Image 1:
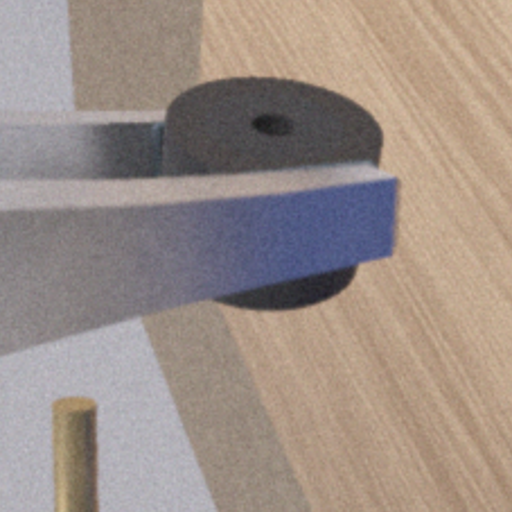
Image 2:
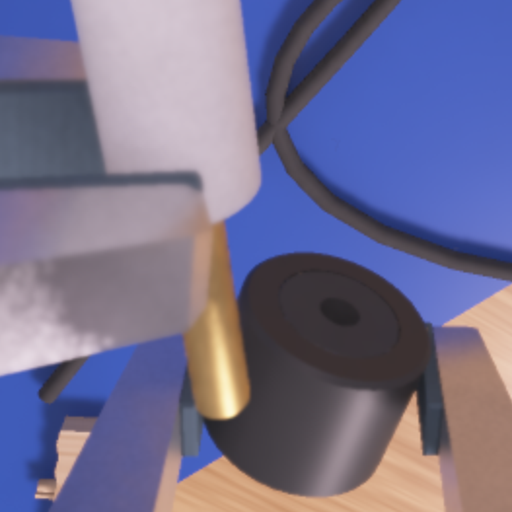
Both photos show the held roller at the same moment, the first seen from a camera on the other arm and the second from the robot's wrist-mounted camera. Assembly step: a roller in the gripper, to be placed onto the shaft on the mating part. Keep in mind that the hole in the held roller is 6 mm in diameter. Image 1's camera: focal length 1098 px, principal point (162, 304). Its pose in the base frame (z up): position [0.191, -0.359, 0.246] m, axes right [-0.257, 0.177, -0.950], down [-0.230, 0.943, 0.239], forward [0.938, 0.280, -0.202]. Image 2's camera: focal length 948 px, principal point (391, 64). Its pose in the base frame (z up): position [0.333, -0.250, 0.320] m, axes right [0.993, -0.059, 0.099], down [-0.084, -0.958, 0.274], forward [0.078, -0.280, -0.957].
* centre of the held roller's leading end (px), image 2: (340, 311)
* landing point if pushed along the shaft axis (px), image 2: (332, 223)
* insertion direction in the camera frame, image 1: [0.00, 0.97, 0.24]
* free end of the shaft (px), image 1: (74, 403)
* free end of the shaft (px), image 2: (222, 397)
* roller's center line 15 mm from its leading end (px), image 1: (269, 159)
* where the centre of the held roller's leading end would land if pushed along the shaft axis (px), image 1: (254, 357)
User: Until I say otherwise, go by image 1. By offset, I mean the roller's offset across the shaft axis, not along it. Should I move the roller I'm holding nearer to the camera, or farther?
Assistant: I should move it nearer.
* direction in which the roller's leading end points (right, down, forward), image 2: [0.36, -0.87, -0.34]
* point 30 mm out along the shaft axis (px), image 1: (68, 164)
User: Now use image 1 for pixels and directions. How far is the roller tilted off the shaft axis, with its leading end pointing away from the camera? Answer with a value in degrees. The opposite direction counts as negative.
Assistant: 23.4
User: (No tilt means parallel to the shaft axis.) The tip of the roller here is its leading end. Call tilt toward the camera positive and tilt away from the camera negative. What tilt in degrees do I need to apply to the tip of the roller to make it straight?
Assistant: +23.4°
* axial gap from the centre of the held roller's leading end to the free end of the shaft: 15 mm
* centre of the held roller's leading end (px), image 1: (256, 253)
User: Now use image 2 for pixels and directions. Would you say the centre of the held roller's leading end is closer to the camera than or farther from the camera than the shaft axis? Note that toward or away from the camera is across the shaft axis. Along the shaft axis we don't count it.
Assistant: farther
